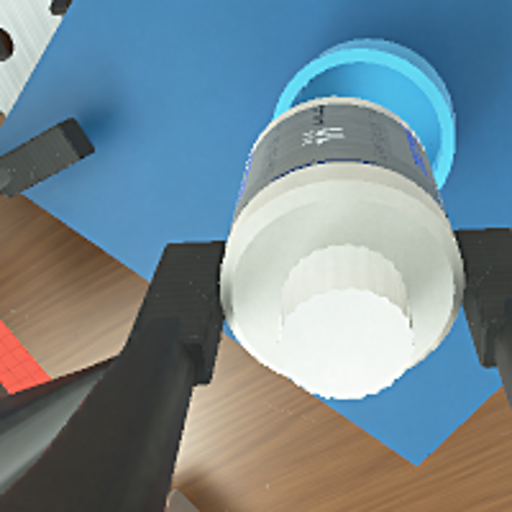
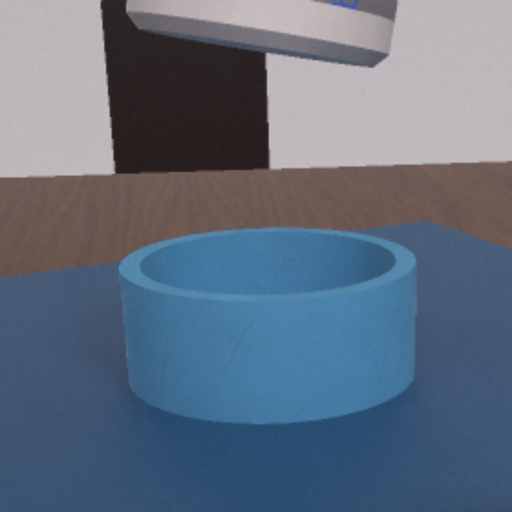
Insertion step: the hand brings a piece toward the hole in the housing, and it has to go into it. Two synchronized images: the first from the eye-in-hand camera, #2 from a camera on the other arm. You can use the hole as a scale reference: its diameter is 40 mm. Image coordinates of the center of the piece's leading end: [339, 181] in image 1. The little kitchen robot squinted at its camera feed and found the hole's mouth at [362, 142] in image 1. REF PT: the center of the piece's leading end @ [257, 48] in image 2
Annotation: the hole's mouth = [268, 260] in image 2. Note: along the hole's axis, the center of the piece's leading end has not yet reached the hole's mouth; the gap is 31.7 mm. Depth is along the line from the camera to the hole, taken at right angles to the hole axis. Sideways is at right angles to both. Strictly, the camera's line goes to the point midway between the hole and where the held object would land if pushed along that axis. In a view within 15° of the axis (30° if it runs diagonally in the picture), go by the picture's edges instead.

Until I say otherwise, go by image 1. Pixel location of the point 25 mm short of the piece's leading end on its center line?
[341, 239]
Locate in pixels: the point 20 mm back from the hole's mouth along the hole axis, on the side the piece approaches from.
[351, 165]
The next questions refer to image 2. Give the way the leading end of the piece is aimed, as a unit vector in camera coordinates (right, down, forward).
[-0.15, 0.95, 0.27]
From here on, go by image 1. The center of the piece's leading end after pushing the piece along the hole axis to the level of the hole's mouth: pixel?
[358, 142]
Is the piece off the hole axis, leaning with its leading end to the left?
Yes
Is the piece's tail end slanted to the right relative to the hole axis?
Yes
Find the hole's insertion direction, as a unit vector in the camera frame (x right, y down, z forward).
[0.08, -0.36, 0.93]
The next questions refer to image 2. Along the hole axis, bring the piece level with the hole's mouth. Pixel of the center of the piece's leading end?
[265, 261]
